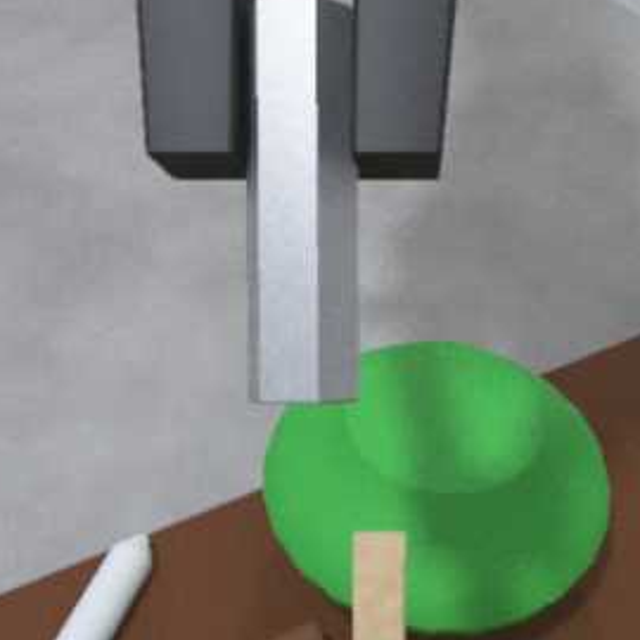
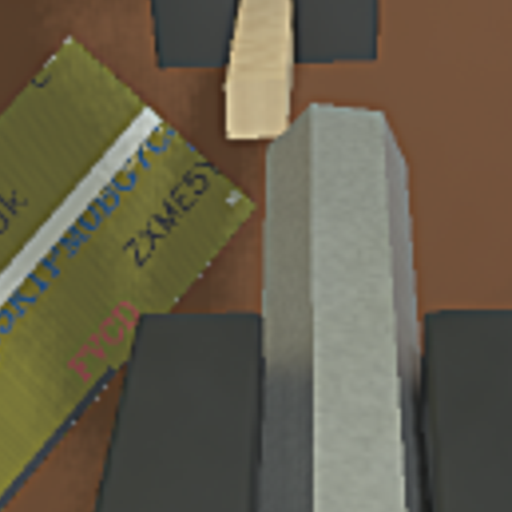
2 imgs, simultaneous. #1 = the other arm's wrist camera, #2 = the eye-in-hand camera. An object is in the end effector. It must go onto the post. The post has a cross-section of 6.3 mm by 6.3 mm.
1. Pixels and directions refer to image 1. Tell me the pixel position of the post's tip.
[379, 544]
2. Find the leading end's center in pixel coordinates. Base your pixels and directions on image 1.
[303, 401]
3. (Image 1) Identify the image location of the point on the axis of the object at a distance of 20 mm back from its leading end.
[301, 227]
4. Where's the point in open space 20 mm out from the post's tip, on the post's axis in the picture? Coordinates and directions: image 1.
[379, 389]
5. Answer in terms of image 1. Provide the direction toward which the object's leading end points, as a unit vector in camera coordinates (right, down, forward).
[0.01, 1.00, -0.02]
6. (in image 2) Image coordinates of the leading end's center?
[336, 153]
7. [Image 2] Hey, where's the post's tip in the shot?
[256, 109]
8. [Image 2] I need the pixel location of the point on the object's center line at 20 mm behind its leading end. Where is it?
[340, 314]
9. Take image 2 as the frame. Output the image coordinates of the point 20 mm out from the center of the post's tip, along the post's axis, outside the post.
[245, 192]
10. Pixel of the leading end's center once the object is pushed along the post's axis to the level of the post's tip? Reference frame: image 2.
[337, 75]
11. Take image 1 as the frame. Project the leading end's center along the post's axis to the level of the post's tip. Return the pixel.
[306, 557]
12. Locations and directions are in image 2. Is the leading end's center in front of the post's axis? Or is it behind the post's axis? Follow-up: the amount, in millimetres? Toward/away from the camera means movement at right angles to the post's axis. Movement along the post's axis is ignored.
4.3 mm in front
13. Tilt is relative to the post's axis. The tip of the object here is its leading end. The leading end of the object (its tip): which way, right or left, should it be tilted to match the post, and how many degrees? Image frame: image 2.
Right, 2.4°
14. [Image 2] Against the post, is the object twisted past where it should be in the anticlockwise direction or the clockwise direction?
anticlockwise
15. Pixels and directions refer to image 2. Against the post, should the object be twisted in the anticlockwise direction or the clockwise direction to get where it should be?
clockwise
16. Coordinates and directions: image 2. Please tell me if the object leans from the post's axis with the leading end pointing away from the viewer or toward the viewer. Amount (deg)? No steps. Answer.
17.1° toward
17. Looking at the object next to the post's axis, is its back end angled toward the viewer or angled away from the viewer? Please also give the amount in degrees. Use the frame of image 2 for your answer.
17.1° away
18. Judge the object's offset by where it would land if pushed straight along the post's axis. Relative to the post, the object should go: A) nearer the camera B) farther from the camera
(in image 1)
B
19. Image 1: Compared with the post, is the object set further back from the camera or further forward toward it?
Further forward
